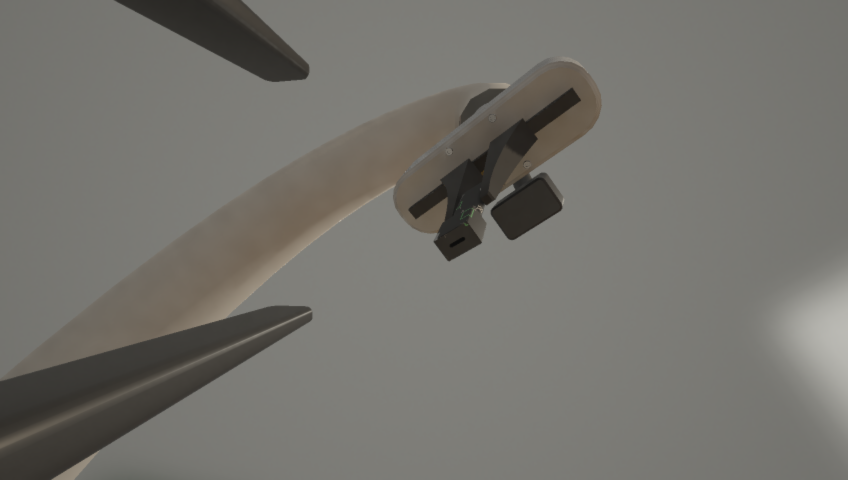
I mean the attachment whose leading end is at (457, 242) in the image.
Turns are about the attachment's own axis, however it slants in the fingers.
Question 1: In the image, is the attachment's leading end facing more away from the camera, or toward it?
Toward
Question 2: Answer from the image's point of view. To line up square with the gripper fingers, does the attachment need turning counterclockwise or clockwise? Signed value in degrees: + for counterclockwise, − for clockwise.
+3
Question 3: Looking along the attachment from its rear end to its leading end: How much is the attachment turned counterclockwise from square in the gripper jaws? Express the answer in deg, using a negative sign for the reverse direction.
+3
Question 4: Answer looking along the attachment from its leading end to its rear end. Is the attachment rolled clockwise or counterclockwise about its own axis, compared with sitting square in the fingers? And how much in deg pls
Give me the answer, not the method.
Clockwise, 3°
